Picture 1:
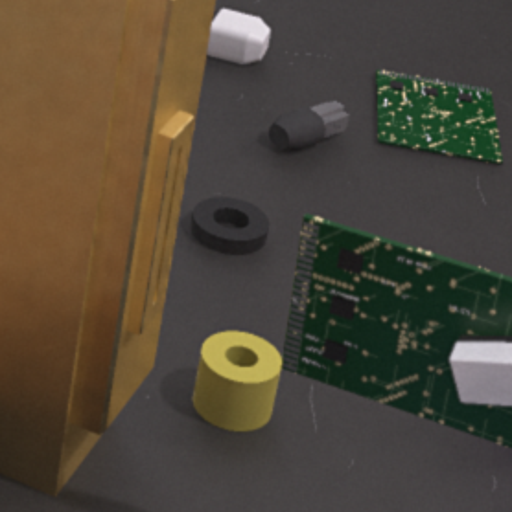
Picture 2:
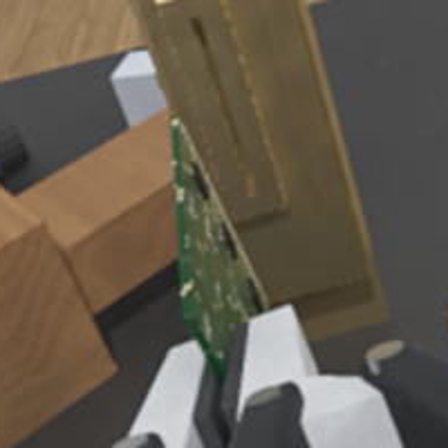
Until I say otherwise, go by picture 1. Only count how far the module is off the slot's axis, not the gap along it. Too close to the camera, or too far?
Too close.
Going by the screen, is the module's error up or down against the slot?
The error is down on the screen.
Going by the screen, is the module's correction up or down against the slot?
The correction is up on the screen.
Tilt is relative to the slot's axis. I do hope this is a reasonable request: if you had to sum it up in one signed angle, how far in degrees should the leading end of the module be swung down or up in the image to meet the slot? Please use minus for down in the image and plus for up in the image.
+2°
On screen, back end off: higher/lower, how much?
Higher, 2°
